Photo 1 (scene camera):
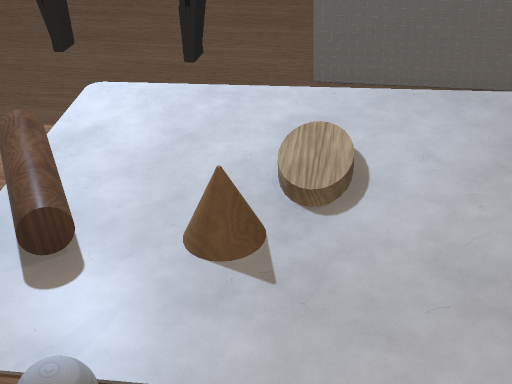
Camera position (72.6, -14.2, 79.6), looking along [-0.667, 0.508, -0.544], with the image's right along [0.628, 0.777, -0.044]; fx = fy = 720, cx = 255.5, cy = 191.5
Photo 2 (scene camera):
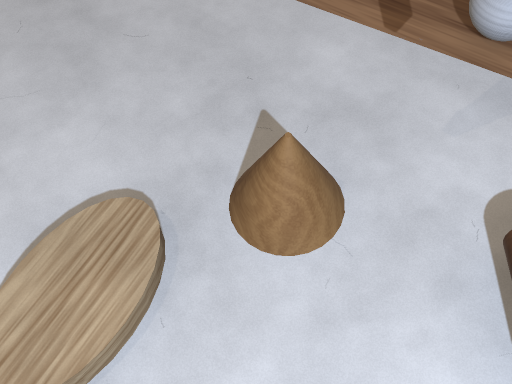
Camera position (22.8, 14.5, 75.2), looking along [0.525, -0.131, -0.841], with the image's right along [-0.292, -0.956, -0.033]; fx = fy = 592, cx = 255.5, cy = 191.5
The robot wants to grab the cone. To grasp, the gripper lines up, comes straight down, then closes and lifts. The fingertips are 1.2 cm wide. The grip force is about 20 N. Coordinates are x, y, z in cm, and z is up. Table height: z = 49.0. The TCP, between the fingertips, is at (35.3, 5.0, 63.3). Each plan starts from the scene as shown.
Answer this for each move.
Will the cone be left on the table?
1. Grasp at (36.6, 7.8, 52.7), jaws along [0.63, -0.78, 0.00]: Yes
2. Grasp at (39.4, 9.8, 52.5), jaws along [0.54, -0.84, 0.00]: Yes
